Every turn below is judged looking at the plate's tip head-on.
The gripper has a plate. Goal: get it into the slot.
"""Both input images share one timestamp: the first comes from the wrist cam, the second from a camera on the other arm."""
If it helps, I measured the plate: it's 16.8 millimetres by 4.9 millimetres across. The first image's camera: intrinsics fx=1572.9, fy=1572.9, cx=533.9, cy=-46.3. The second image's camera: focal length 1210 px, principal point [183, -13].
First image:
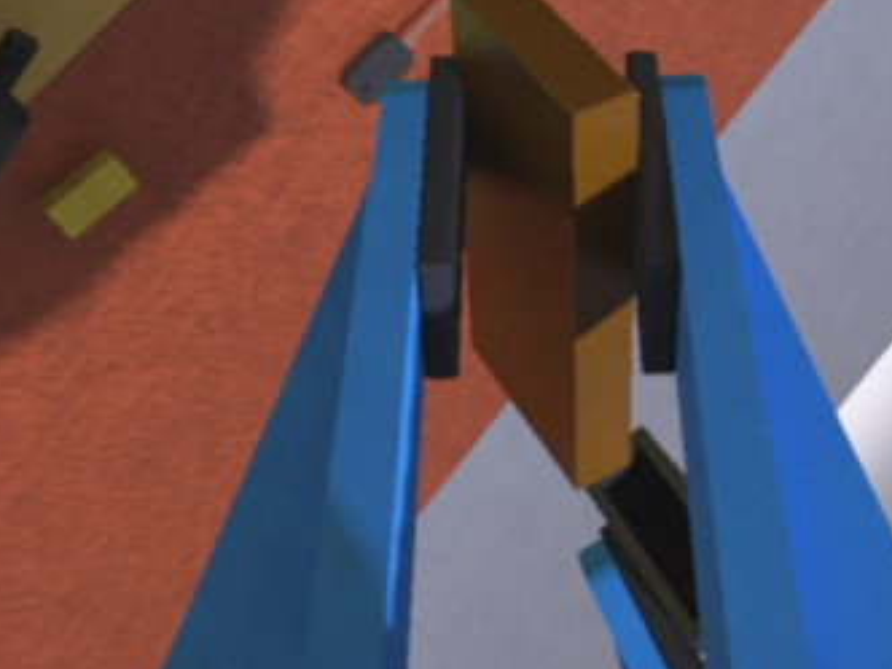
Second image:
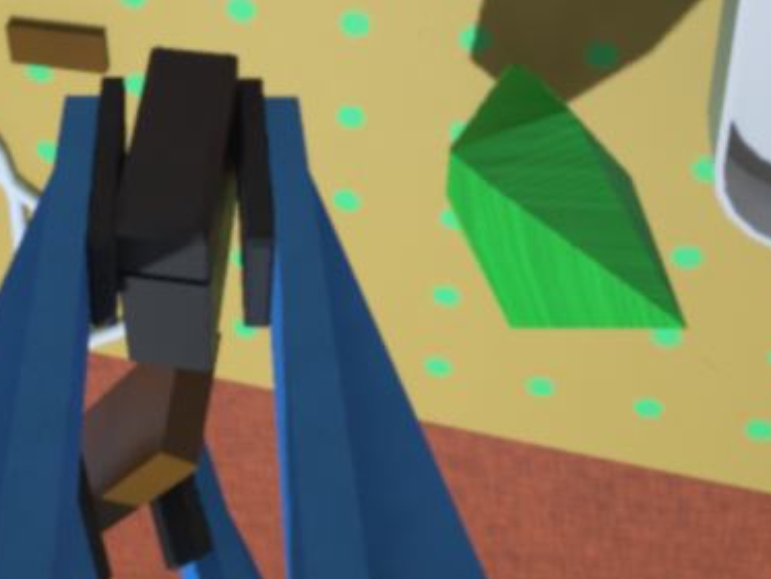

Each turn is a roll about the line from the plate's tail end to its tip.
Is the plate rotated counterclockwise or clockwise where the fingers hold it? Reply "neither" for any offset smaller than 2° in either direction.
clockwise

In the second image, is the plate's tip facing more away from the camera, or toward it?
toward
